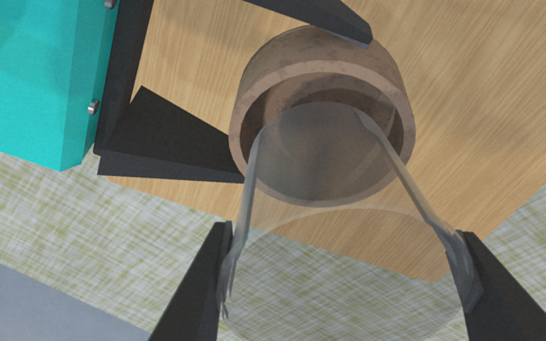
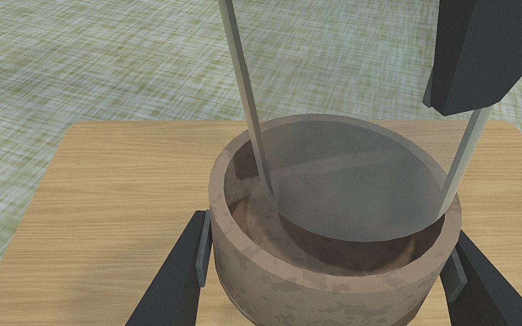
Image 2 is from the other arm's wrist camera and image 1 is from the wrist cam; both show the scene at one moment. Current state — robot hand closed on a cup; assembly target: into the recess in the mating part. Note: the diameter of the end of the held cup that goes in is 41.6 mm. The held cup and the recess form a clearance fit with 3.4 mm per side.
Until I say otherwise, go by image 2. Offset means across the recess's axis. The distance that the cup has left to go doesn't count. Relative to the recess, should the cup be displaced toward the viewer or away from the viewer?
Toward the viewer
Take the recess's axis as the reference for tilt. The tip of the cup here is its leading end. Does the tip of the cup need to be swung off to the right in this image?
No.
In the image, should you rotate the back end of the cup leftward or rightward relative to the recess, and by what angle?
Rightward, 7.1°
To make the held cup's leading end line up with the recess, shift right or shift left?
left
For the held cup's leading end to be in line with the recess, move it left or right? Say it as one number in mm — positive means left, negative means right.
4.0
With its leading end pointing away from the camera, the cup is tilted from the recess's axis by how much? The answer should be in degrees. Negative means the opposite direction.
-1.3
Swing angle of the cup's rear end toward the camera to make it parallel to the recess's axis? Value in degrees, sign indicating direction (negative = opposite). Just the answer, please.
1.3
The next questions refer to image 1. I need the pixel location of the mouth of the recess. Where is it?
(320, 144)
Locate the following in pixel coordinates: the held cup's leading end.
(318, 162)
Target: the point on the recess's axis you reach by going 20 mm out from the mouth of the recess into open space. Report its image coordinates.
(321, 192)
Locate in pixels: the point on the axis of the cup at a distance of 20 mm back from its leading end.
(326, 207)
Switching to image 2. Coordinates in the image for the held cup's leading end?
(353, 170)
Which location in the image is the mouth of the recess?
(331, 182)
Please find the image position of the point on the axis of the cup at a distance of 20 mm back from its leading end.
(359, 89)
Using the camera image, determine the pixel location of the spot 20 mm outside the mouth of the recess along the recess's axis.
(346, 107)
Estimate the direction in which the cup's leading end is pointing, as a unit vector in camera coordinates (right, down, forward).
[0.09, 0.78, 0.61]
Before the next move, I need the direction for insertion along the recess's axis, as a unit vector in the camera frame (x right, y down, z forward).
[-0.03, 0.75, 0.66]
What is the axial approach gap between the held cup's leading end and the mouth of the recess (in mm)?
2.7
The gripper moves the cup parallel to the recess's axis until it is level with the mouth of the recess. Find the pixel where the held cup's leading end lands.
(351, 179)
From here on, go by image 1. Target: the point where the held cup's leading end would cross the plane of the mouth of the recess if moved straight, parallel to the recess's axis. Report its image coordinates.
(317, 157)
